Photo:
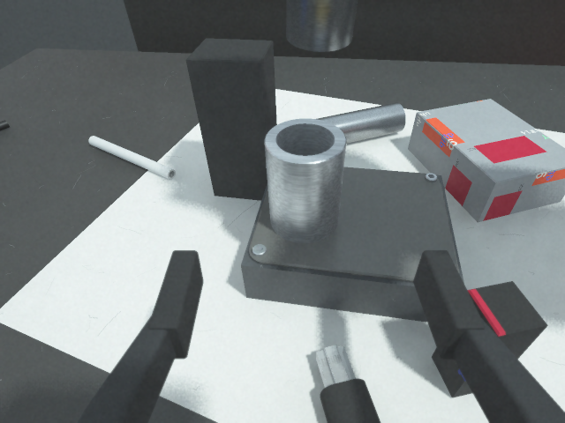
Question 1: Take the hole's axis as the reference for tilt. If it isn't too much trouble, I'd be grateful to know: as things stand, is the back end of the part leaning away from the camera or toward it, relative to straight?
Toward
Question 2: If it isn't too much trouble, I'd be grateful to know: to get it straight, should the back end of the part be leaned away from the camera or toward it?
Away
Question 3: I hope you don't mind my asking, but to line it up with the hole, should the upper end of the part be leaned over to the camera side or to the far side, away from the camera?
Far side
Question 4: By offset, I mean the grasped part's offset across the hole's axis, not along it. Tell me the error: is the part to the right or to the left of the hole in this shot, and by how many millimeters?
To the right, 4.2 millimeters
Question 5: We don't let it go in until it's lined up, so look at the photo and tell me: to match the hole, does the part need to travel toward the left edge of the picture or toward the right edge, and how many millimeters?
Toward the left edge, 4.2 mm
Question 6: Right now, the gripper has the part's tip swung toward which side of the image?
Left
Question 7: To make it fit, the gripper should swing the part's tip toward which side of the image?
Right
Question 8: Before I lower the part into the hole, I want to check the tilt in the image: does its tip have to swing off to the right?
Yes
